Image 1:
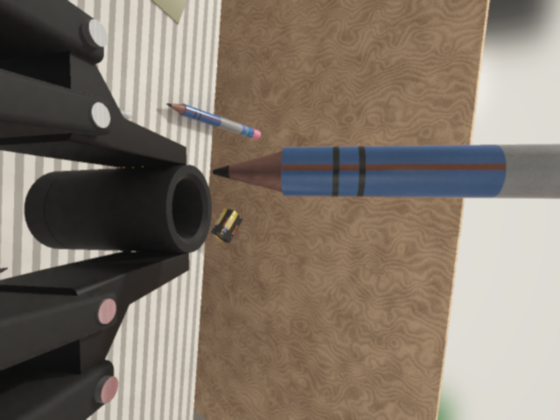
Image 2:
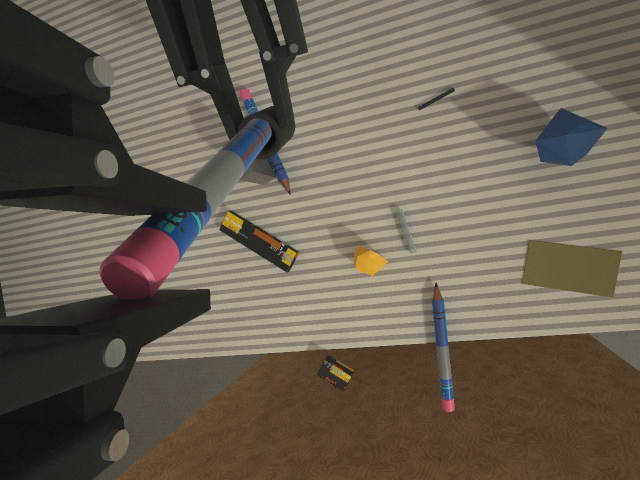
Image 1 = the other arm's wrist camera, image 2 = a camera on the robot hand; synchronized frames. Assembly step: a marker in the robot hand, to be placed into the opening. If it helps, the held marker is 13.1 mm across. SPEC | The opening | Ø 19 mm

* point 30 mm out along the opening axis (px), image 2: [245, 146]
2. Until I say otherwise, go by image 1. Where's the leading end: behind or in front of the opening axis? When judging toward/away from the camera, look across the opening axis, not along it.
in front
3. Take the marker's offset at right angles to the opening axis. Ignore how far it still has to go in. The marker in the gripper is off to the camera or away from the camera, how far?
To the camera, 7.7 mm.
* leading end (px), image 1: [213, 171]
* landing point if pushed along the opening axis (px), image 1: [176, 173]
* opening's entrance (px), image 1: [192, 208]
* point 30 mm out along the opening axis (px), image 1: [286, 207]
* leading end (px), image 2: [267, 121]
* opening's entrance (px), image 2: [259, 137]
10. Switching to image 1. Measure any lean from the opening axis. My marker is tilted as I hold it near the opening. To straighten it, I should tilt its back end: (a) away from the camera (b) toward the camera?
b
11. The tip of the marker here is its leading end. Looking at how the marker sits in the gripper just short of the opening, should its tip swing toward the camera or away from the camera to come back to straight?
Its tip should swing 6° away from the camera.
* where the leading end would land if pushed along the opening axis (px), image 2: [271, 119]
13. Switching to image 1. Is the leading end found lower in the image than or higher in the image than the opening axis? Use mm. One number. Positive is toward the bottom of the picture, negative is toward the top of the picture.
-10.5
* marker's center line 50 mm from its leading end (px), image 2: [242, 149]
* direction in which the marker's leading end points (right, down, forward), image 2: [0.10, -0.52, 0.85]
